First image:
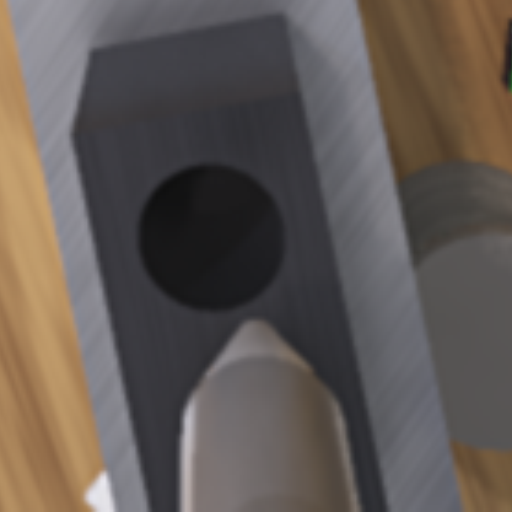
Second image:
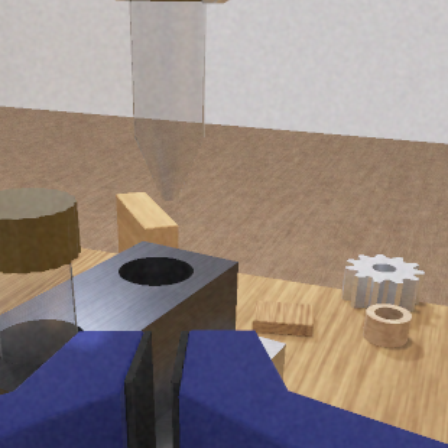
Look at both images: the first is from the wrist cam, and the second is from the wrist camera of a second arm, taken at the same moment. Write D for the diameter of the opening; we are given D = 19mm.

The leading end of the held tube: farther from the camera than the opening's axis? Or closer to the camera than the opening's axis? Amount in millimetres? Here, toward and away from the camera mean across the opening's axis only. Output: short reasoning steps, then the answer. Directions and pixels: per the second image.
The second image: tip at (169, 198), opening at (156, 270)
The first image: tip at (255, 337), opening at (211, 238)
Let g be the gap along the axis, d the offset away from the second image's camera, and s the offset to the right in the second image
s ≈ 3.6 mm
In the second image it looks 16.7 mm out along the axis: 0.92 g + 0.38 d = 16.7
In the first image it looks 9.4 mm out along the axis: 0.51 g - 0.63 d - 0.59 s = 9.4
Solving: g = 19.3 mm, d = -2.7 mm
So: 2.7 mm closer

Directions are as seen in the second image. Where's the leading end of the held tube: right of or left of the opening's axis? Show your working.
Tip at (169, 198), opening at (156, 270)
Gap along the axis ≈ 19.3 mm
Pushed straight in, it lands at (170, 274)
Its miss has a component of 14.5 px right
Scale that way ≈ 4.0 px/mm
Offset = 14.5 / 4.0 = 3.6 mm
So: Right
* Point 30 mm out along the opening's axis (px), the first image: (215, 413)
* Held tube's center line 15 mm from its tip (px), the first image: (264, 442)
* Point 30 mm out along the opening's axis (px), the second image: (153, 148)
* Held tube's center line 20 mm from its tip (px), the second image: (168, 108)
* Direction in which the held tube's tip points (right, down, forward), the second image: [-0.01, 0.87, 0.49]
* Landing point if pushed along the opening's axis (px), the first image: (247, 234)

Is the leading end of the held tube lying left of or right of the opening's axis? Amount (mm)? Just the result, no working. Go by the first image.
4.6 mm right

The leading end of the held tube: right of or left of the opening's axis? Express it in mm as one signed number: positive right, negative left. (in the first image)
+4.6
